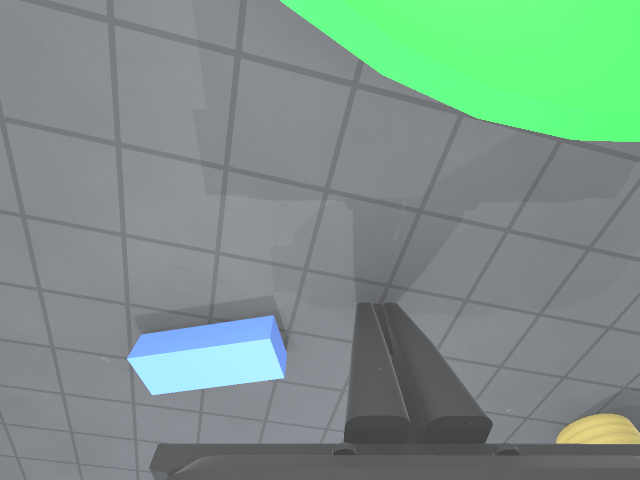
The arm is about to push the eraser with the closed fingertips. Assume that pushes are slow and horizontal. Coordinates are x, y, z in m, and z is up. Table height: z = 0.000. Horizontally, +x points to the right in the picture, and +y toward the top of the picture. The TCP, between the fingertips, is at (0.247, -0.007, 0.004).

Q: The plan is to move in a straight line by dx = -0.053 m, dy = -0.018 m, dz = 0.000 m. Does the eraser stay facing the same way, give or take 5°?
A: Yes
